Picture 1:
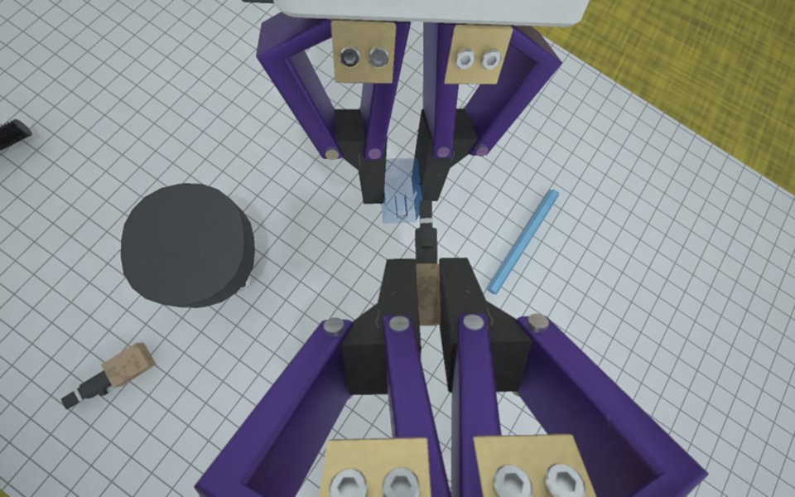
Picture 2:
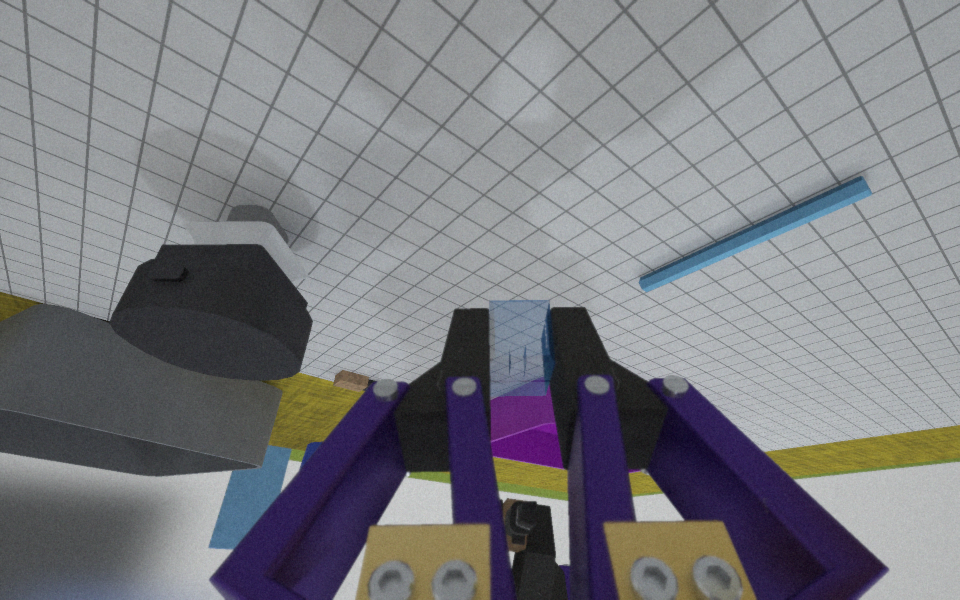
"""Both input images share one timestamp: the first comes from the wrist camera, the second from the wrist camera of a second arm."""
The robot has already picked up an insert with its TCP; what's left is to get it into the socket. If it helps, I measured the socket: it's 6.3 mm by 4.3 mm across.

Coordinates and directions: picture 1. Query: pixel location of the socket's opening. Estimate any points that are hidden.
[402, 217]

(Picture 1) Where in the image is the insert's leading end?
[425, 203]

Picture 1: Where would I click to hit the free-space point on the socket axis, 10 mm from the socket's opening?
[404, 239]

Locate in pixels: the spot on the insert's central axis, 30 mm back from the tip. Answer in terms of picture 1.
[426, 292]

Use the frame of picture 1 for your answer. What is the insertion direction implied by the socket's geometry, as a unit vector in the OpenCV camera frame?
[-0.10, -0.97, 0.23]

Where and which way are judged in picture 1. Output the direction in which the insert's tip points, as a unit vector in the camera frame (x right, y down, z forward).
[0.00, -0.97, 0.26]

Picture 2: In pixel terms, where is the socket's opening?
[516, 367]

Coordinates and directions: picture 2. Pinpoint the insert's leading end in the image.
[529, 512]

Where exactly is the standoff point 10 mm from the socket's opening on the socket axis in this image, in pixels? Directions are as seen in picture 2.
[514, 380]

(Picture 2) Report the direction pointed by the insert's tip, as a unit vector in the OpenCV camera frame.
[0.10, -0.53, -0.84]

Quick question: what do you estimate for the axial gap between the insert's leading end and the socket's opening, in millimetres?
8 mm

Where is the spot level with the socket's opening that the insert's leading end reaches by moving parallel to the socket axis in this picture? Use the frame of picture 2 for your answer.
[531, 508]

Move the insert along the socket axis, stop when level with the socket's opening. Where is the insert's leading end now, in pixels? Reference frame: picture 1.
[422, 180]

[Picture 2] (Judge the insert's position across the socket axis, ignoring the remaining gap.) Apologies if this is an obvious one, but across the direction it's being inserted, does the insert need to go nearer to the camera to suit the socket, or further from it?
further

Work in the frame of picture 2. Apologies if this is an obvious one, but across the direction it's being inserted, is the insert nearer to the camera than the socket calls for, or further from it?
nearer

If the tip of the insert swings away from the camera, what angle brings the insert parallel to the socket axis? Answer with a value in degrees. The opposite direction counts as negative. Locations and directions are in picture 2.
-2

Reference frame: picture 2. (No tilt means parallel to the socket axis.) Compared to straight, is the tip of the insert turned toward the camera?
No

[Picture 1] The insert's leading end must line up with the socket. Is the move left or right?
Left
